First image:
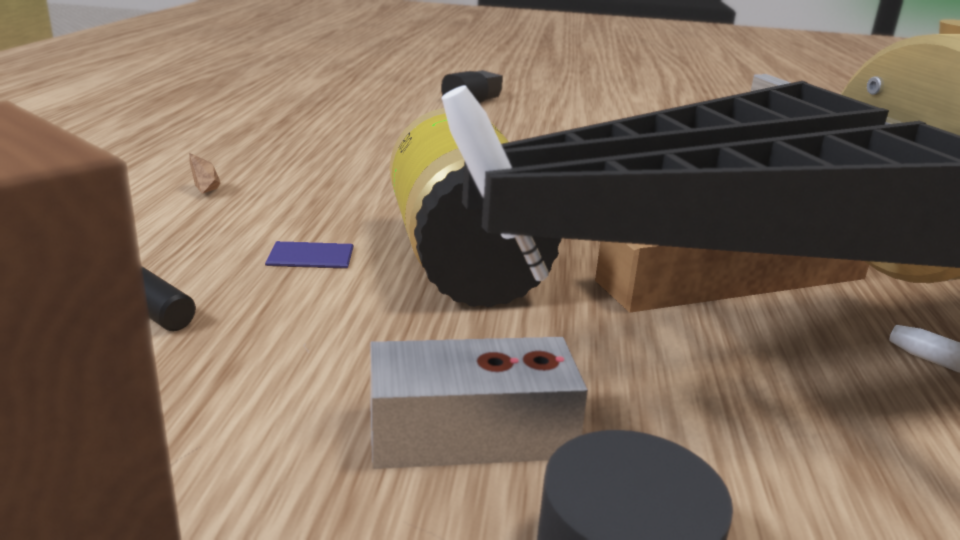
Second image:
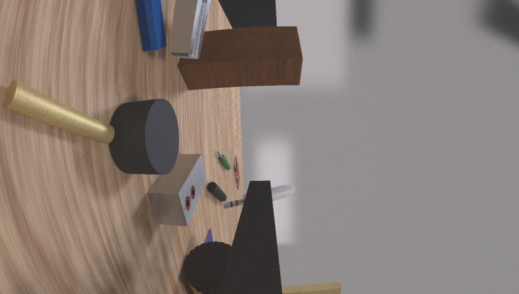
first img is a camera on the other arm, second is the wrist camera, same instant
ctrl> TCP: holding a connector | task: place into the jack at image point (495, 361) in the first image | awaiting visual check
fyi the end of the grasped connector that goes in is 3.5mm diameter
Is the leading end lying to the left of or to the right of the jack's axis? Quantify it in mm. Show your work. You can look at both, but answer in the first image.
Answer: Leading end at x=543, y=277, jack at x=495, y=361
Gap along the axis ≈ 21.6 mm
Pushed straight in, it lands at x=535, y=355
Its miss has a component of 39.1 px to the right
Scale that way ≈ 4.07 px/mm
Offset = 39.1 / 4.07 = 9.6 mm
=> 9.6 mm right
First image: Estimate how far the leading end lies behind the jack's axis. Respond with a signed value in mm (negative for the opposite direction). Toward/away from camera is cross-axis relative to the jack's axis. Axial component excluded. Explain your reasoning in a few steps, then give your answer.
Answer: The first image: leading end at x=543, y=277, jack at x=495, y=361
The second image: leading end at x=223, y=206, jack at x=192, y=192
Let g be the gap along the axis, d the offset away from the first image's camera, and s the offset to the right in the first image
s ≈ 9.6 mm
In the first image it looks 20.5 mm out along the axis: 0.85 g + 0.53 d - 0.02 s = 20.5
In the second image it looks 7.9 mm across the axis (down is positive): 0.92 d + 0.39 s = 7.9
Solving: g = 21.5 mm, d = 4.5 mm
=> 4.5
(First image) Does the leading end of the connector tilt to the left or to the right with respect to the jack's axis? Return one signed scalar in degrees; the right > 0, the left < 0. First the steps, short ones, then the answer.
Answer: Leading end at x=543, y=277
30 mm back along its center line: x=489, y=167
If it were straight, that would be at x=555, y=155
The difference has a component of 64.3 px to the left
At about 4.54 px/mm, that's 64.3 / 4.54 = 14.2 mm
Its rear end leans asin(14.2 / 30) = 28° that way, so its leading end points to the right
=> 28
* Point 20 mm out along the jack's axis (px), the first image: x=500, y=289
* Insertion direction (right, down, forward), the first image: [-0.06, 0.90, 0.43]
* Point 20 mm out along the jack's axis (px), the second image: x=223, y=192
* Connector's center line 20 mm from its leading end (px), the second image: x=254, y=198
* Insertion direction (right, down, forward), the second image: [-1.00, 0.02, 0.05]
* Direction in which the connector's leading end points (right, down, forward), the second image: [-0.90, 0.14, -0.41]
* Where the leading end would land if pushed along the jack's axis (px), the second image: x=189, y=205
